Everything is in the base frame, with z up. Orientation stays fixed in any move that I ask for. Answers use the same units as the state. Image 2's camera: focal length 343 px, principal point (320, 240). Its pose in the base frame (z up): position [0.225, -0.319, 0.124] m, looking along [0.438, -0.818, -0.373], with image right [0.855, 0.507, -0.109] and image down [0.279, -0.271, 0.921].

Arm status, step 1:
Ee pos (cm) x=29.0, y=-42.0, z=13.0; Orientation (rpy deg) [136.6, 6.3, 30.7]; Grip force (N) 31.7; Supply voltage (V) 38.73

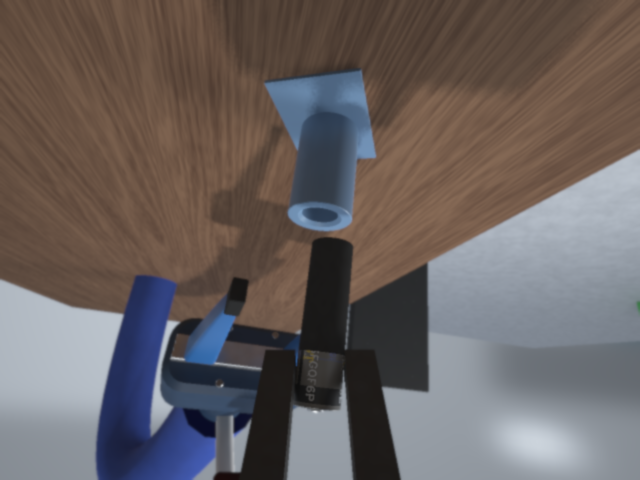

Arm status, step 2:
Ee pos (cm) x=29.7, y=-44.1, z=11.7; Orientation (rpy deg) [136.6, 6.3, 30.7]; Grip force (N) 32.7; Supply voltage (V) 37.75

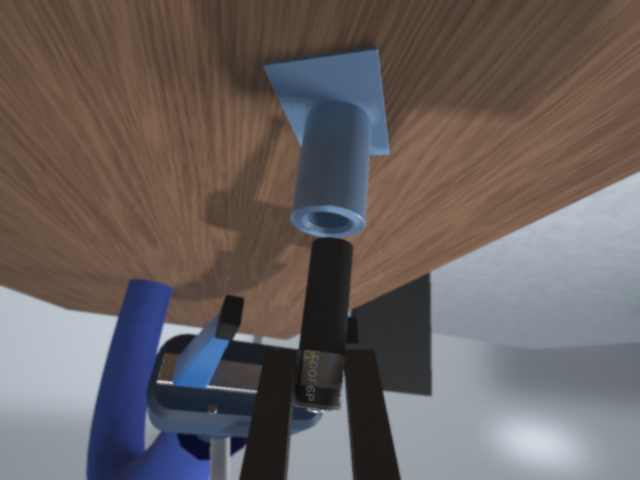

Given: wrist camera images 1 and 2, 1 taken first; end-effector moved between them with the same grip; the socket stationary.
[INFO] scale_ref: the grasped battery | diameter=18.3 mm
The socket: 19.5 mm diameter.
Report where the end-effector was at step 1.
x=29.0, y=-42.0, z=13.0
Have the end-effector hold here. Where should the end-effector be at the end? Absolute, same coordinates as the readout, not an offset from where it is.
x=29.7, y=-44.1, z=11.7
